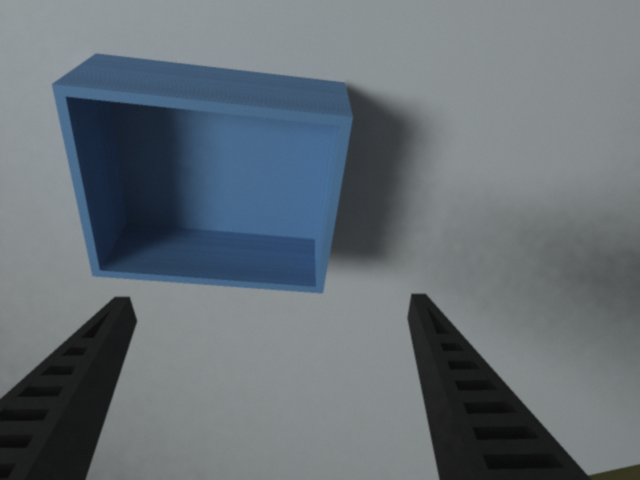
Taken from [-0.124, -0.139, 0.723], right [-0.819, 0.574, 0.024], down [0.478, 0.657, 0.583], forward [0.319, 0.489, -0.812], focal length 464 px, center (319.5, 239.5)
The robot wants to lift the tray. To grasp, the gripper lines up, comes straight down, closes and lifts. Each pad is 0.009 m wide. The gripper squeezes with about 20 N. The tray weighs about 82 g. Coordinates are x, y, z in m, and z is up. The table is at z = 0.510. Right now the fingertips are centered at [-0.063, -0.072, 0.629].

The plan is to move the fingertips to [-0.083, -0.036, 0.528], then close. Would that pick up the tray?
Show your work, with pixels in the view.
Open fingertips: [284, 184] and [443, 183]
Their height above the table: 0.018 m
Way in: clear.
The fingers overlap it by 0.025 m from their tips.
Width at the pads: 0.004 m
Once gripped, the pads press on it head-on.
Weight: about 82 g
Center of mass: [218, 175], 0.053 m horizontally from the middle of where it's gripped
The pads can hold that.
Answer: Yes

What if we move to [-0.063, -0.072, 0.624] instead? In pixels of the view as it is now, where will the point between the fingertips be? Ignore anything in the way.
[273, 294]

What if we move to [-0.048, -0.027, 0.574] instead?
[317, 293]
